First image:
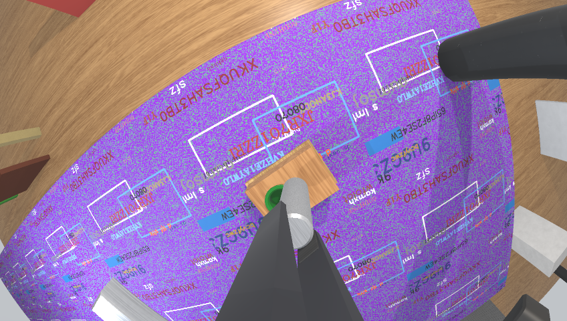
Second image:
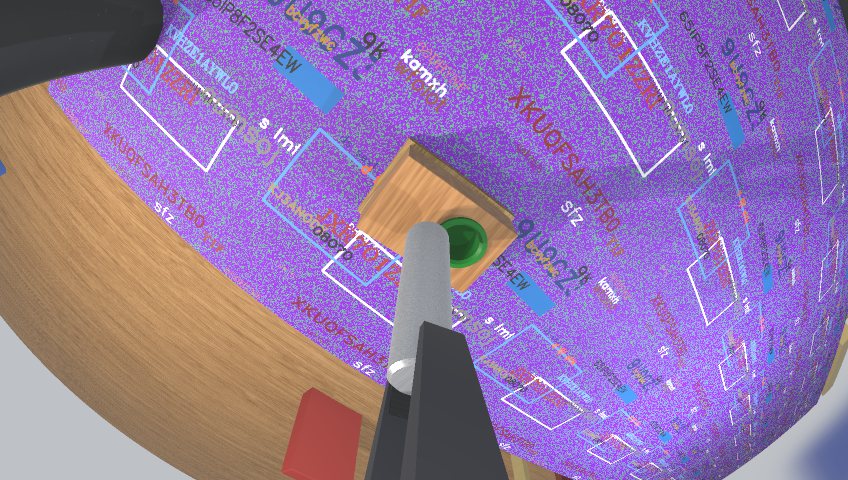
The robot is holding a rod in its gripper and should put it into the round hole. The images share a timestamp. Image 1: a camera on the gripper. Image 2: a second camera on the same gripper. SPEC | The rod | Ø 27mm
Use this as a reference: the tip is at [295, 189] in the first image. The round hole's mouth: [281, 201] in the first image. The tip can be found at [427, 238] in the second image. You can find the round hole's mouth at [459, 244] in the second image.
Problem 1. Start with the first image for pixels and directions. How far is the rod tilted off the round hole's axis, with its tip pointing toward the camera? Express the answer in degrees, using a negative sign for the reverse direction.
-4
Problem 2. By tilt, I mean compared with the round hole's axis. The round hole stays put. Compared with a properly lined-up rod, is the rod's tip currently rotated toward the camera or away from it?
The tip is rotated 4° away from the camera.
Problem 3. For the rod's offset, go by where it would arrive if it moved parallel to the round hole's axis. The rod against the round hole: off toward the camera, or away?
toward the camera
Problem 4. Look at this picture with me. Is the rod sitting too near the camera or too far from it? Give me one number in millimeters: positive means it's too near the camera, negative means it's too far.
+16.5 mm
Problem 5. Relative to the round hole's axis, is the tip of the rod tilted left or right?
Right
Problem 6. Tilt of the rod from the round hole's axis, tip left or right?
Right
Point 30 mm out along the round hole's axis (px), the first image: [281, 212]
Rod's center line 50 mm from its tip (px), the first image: [294, 204]
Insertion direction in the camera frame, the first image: [0.00, -0.22, 0.98]
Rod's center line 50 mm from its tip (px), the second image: [424, 291]
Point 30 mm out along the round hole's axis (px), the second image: [464, 269]
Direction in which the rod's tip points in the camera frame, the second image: [0.04, -0.54, 0.84]
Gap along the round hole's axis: 8.3 mm
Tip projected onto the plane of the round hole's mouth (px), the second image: [427, 232]
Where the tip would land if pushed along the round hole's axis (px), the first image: [295, 186]
